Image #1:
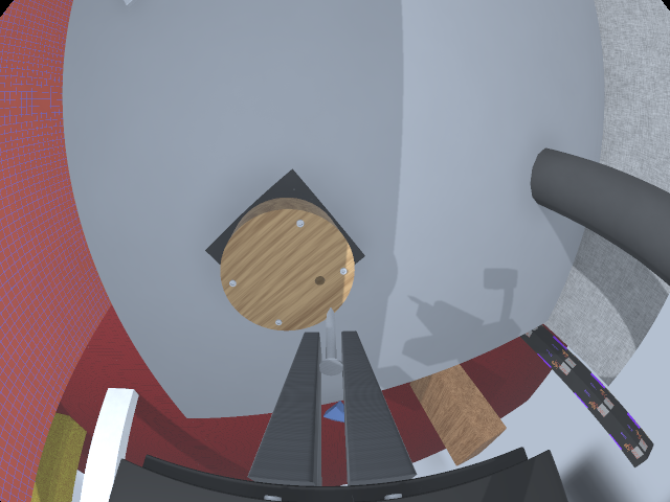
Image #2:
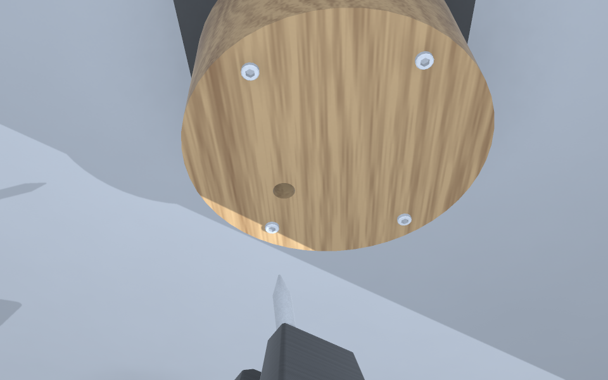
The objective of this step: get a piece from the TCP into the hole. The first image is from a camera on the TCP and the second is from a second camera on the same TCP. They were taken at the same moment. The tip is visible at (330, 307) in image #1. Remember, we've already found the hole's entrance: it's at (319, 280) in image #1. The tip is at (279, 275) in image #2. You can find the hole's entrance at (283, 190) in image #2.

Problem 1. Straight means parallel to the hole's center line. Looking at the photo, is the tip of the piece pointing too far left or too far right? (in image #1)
It's pointing too far right.
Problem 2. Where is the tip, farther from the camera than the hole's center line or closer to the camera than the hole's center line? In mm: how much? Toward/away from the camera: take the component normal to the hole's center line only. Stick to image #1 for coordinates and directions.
1.2 mm farther
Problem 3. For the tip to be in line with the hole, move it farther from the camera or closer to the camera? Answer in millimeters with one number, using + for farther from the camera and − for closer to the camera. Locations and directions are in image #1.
-1.2
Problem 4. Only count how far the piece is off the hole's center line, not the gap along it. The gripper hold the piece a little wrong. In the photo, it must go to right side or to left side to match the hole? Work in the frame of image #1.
Left side
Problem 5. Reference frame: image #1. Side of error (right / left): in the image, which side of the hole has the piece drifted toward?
Right
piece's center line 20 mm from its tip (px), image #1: (330, 331)
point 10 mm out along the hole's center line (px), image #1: (322, 288)
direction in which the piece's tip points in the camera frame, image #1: [-0.02, -0.42, 0.91]
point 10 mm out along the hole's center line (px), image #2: (284, 215)
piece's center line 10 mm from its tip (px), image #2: (283, 304)
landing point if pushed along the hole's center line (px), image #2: (279, 192)
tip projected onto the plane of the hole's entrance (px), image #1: (322, 281)
